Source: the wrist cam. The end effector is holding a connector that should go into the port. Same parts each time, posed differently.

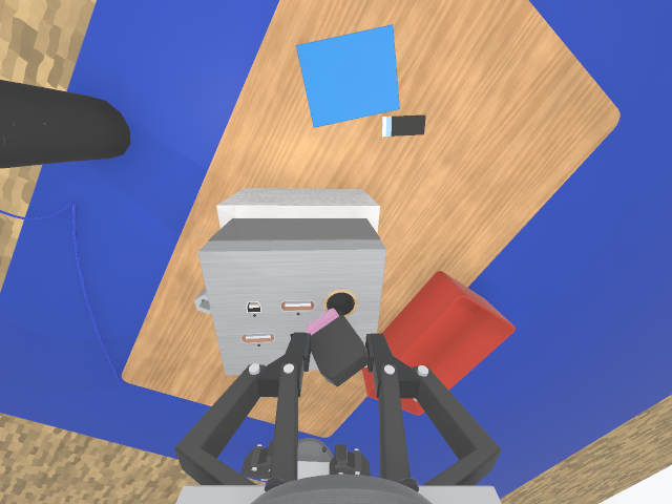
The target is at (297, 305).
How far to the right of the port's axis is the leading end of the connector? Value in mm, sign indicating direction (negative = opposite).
15.2

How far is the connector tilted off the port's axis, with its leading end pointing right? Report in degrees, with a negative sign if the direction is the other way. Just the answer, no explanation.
-20

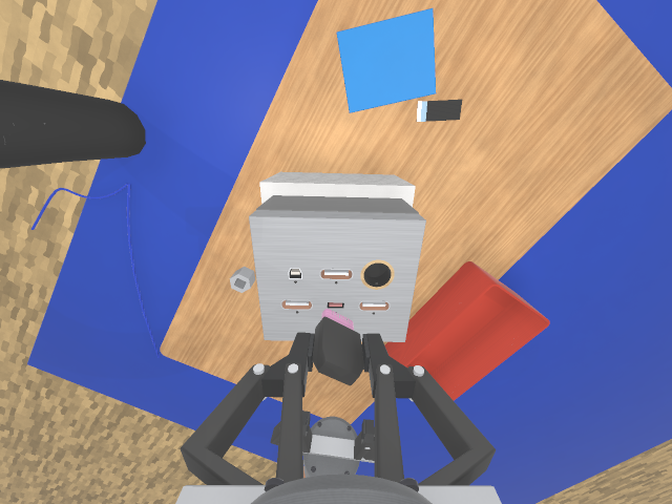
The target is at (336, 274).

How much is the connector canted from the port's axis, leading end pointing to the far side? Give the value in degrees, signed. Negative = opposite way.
0

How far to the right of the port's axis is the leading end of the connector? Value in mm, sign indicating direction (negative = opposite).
0.8

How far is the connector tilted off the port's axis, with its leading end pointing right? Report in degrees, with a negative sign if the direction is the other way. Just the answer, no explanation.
-1
